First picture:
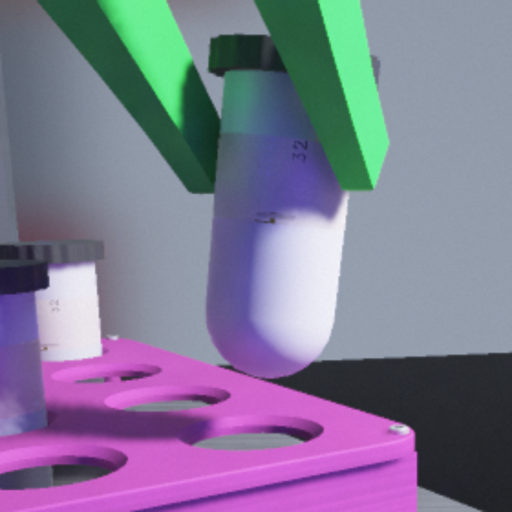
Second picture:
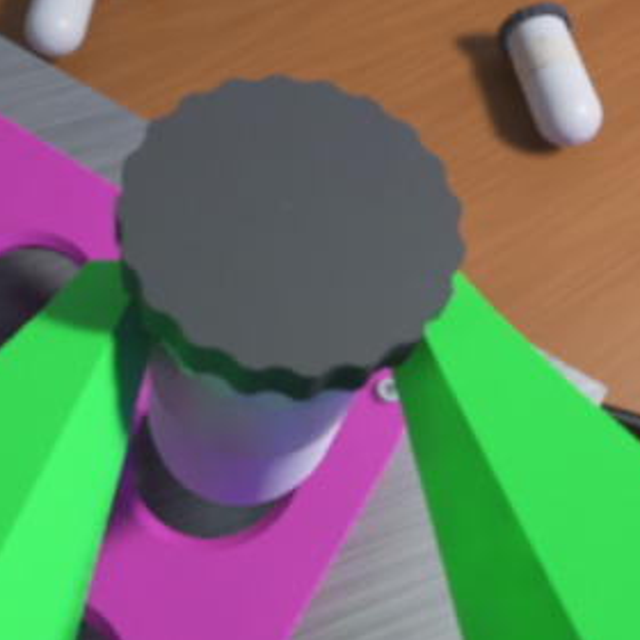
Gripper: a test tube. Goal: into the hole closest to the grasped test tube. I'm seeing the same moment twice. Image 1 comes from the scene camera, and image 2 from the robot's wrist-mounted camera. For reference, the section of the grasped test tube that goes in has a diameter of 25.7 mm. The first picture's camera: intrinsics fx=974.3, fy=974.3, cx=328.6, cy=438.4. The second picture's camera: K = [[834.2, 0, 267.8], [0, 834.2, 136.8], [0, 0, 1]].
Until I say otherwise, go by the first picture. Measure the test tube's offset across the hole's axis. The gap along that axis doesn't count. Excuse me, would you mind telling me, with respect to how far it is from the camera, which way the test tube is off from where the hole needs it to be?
Too near the camera

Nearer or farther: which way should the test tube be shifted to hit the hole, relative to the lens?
Farther

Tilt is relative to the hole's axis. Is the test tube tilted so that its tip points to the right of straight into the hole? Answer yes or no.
no

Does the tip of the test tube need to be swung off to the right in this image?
Yes.

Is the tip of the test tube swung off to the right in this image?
No.

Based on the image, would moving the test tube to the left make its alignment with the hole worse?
No

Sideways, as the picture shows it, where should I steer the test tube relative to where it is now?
Further left

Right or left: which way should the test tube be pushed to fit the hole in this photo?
It should be pushed to the left.
